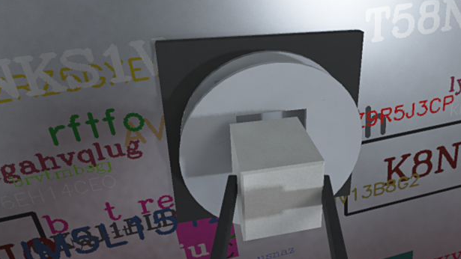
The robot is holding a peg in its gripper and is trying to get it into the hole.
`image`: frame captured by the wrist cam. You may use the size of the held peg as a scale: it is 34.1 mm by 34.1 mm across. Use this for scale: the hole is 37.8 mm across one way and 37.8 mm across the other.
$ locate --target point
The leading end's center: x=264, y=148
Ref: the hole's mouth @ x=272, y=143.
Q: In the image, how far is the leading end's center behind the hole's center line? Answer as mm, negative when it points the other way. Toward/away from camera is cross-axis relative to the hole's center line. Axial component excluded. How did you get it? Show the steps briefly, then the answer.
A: Leading end at x=264, y=148, hole at x=272, y=143
Gap along the axis ≈ 7.5 mm
Pushed straight in, it lands at x=261, y=141
Its miss has a component of 6.0 px toward the viewer
Scale that way ≈ 1.58 px/mm
Offset = 6.0 / 1.58 = 3.8 mm
Final answer: -3.8
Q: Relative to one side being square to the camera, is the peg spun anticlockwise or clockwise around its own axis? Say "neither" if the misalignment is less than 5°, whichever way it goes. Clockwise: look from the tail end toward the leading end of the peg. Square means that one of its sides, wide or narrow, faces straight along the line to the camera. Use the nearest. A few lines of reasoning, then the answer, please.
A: Across its leading end, its midline runs from x=233, y=152 to x=294, y=145
Square to the camera, that would run from x=234, y=160 to x=293, y=137
So it's rolled about 16° clockwise
Final answer: Clockwise
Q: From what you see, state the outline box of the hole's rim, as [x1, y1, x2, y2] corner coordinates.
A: [236, 108, 306, 177]
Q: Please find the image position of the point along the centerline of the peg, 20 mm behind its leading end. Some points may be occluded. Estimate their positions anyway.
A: x=272, y=171
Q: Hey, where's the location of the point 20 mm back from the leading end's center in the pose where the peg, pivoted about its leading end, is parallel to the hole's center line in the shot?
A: x=272, y=171
